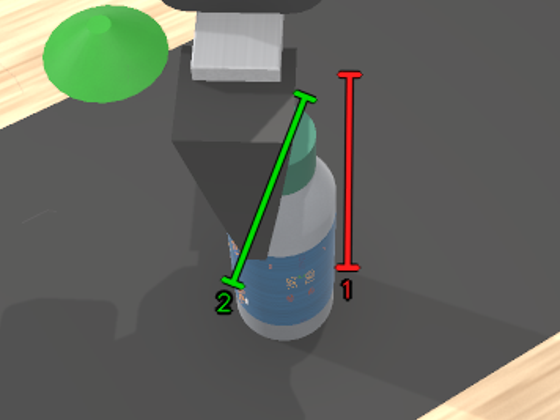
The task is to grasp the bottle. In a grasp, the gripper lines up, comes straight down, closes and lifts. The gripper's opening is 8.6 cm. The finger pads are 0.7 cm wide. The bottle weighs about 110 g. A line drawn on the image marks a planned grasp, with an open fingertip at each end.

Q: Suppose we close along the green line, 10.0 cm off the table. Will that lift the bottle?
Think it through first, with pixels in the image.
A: Open fingertips: (232, 283) and (305, 96)
Way in: clear.
The fingers overlap it by 2.7 cm from their tips.
Width at the pads: 3.3 cm
Once gripped, the pads press on it about 25° from head-on.
Weight: about 110 g
Center of mass: (281, 234), 0.1 cm horizontally from the middle of where it's gripped
The pads can hold that.
Answer: Yes.
